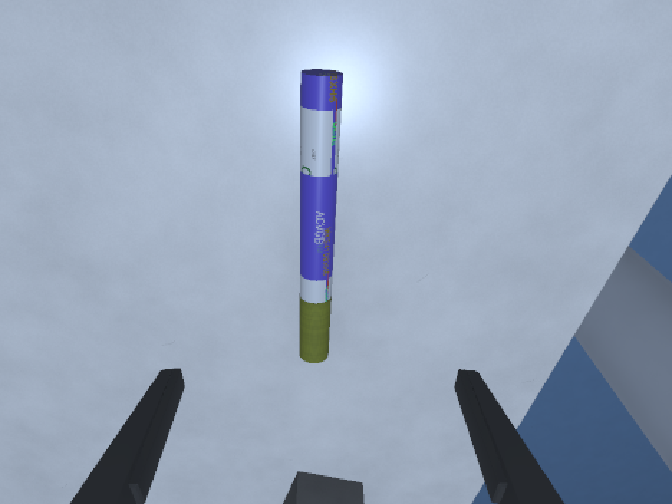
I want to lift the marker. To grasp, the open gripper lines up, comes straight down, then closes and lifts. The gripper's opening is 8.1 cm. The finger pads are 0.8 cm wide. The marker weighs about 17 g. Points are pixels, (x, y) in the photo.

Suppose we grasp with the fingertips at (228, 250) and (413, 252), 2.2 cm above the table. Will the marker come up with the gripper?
No.
